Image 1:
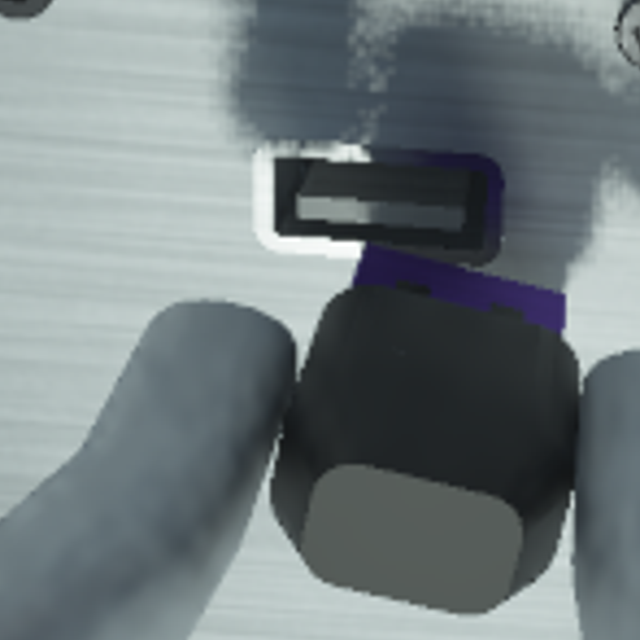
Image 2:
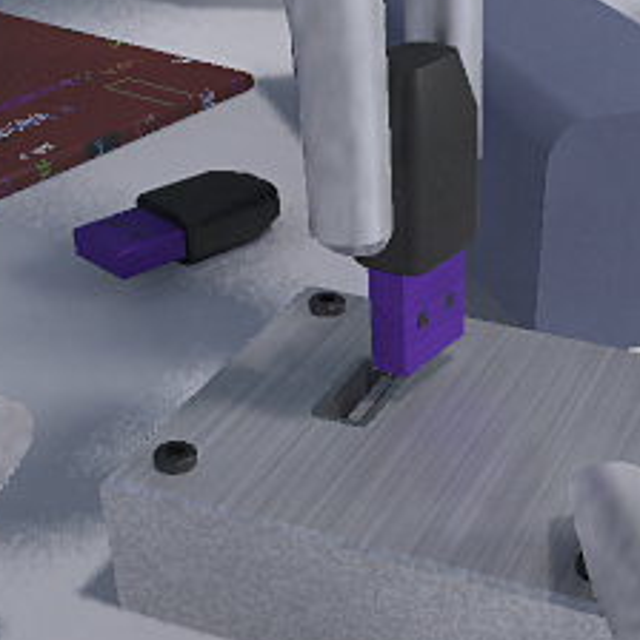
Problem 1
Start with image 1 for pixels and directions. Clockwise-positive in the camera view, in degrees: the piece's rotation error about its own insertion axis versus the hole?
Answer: 11°
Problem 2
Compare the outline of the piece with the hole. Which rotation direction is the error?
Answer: Clockwise
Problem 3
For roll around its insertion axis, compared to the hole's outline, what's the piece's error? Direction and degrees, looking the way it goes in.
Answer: Clockwise 11°
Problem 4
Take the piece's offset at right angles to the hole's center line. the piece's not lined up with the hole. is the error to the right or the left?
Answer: to the right
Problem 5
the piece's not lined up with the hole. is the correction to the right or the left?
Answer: to the left
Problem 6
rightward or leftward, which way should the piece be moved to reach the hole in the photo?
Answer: leftward
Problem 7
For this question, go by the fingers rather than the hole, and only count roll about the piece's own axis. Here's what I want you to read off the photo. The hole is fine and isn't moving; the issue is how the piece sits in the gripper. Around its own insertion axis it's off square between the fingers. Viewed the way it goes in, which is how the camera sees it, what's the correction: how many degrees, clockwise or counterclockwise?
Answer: 8 degrees counterclockwise
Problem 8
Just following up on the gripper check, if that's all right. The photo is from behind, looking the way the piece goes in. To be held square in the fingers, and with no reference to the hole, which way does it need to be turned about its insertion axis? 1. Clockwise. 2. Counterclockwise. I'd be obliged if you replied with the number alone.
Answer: 2
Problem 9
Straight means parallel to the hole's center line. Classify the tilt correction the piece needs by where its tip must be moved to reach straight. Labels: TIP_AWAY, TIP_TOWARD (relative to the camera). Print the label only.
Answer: TIP_TOWARD
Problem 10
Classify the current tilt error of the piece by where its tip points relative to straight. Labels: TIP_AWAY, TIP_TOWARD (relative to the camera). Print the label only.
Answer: TIP_AWAY
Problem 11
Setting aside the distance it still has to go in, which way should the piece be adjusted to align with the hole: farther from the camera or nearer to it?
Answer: Nearer
